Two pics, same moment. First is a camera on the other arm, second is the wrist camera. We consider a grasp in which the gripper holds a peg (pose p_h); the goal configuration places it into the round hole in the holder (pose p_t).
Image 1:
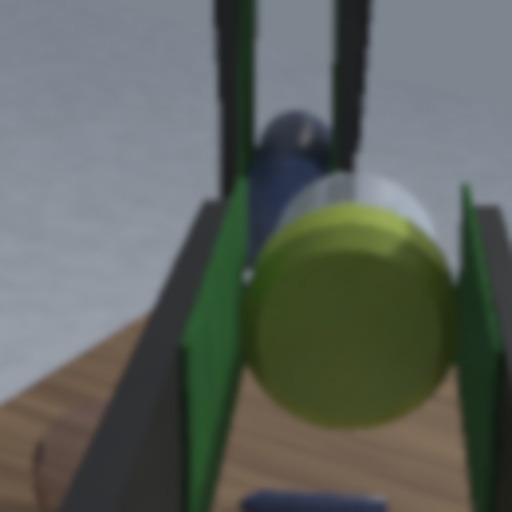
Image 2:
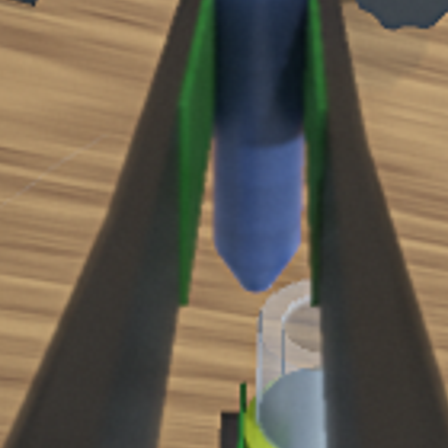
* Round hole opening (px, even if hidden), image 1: (354, 251)
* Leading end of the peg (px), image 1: (273, 256)
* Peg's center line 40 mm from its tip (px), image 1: (294, 158)
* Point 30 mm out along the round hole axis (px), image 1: (359, 174)
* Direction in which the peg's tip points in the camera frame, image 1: [0.06, 0.31, -0.95]
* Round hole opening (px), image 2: (326, 322)
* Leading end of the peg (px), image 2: (256, 281)
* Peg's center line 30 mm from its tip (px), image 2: (260, 64)
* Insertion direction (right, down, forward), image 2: [-0.05, 0.91, 0.41]
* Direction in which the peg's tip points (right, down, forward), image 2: [-0.05, 0.91, 0.41]
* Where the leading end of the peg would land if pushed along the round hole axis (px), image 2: (255, 310)
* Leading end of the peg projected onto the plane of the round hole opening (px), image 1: (270, 269)
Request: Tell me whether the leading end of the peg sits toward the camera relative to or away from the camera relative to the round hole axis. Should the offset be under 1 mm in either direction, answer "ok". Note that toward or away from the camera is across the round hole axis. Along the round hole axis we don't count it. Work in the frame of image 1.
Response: Away
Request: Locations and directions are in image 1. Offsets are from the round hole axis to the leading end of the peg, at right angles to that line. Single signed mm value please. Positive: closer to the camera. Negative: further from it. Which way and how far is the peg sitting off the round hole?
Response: -3
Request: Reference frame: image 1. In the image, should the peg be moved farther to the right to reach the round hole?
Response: Yes
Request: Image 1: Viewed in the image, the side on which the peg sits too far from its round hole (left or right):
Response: Left
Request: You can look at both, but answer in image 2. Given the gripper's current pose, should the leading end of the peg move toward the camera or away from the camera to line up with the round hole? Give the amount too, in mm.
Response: Toward, 2 mm
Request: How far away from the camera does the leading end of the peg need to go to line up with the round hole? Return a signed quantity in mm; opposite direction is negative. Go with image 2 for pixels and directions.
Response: -2
